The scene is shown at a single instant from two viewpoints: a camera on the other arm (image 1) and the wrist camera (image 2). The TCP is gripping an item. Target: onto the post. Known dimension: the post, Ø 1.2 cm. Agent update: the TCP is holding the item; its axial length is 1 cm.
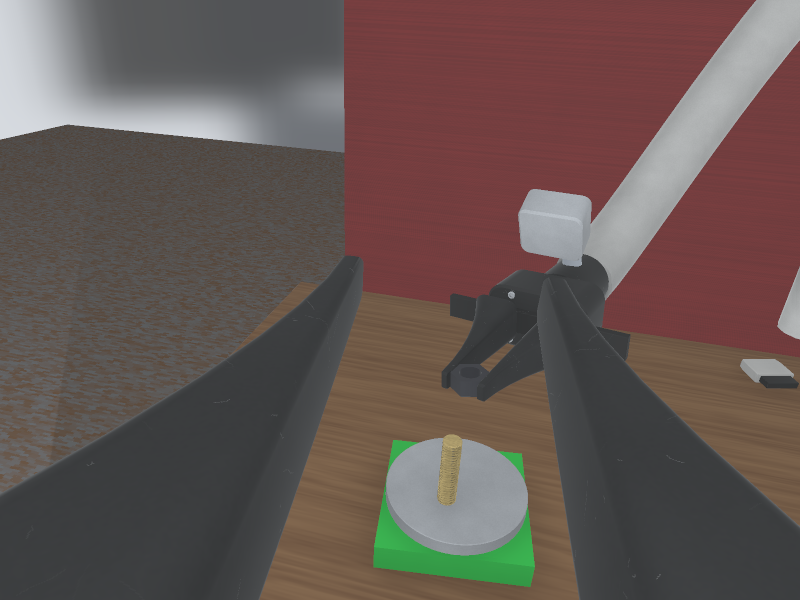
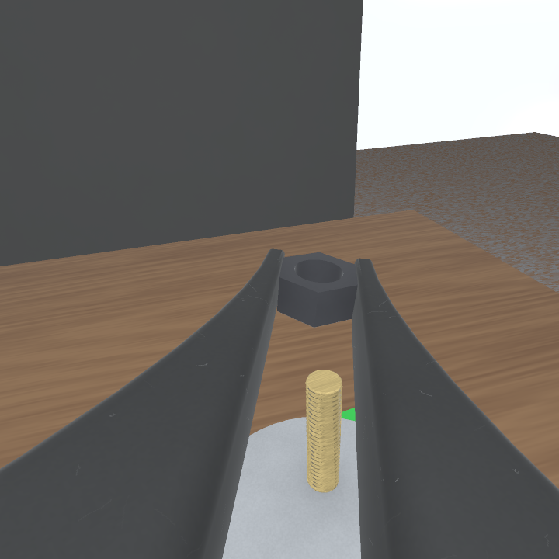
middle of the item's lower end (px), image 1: [469, 387]
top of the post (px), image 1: [452, 440]
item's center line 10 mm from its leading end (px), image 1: [470, 372]
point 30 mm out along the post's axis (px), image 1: [457, 399]
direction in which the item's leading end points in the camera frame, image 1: [0.04, 0.92, 0.40]
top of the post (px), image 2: [324, 380]
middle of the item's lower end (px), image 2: [314, 304]
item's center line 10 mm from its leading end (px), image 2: [318, 271]
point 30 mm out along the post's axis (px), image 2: [325, 300]
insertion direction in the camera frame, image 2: [0.04, 0.88, 0.47]
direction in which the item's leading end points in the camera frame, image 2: [-0.06, 0.87, 0.49]
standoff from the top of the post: 34.2 mm
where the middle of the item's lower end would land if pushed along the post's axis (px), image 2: [314, 400]
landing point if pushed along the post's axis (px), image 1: [464, 434]

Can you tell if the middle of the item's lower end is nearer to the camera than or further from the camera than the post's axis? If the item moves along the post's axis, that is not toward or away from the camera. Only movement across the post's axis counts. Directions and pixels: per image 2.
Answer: nearer

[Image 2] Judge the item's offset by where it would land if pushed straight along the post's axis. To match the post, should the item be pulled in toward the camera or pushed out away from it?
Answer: Pushed out

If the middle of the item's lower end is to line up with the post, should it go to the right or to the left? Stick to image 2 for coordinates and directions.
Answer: right

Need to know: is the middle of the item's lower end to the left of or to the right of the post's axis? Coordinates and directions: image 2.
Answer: left

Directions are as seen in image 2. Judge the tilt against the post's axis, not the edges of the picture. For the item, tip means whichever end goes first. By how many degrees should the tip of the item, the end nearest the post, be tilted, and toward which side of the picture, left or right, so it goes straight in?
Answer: 6° to the right

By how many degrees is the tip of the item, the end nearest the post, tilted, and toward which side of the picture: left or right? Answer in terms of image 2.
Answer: 6° to the left

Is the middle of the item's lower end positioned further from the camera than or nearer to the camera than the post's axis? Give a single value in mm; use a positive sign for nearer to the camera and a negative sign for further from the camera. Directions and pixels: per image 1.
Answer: -7.1
